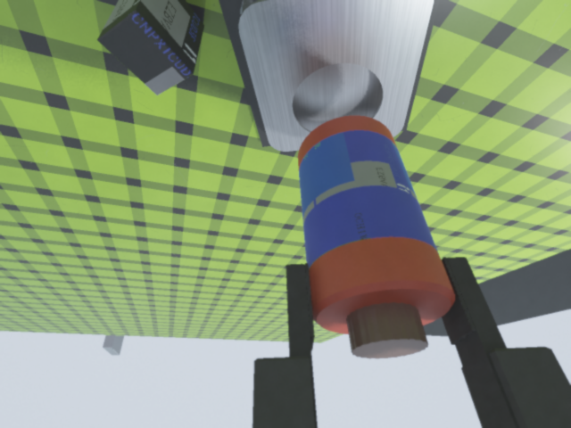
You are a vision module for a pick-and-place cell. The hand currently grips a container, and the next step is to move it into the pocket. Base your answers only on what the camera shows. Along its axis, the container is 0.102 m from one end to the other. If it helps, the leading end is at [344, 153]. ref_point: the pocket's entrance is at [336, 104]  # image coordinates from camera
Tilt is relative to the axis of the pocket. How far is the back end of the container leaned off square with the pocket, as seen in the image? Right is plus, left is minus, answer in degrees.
2.6°

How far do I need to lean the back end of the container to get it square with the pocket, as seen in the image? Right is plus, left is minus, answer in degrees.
-2.6°

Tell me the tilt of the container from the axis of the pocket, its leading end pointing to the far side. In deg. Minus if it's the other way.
5.9

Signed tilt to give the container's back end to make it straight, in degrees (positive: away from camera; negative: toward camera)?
+5.9°

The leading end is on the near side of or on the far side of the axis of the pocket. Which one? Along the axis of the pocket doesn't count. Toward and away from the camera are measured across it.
Far side

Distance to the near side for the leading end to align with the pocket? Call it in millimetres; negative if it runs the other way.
5.9

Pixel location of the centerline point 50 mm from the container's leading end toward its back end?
[361, 227]

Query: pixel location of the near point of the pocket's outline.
[330, 64]

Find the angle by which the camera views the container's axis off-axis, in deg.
43.3°

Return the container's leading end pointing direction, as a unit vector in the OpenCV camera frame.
[-0.03, -0.78, 0.62]

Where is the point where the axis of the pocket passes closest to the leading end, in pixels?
[343, 146]

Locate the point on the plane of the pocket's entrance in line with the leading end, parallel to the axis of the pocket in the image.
[338, 112]

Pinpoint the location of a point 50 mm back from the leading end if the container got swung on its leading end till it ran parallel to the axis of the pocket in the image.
[357, 233]

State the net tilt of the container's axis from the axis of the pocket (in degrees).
6.5°
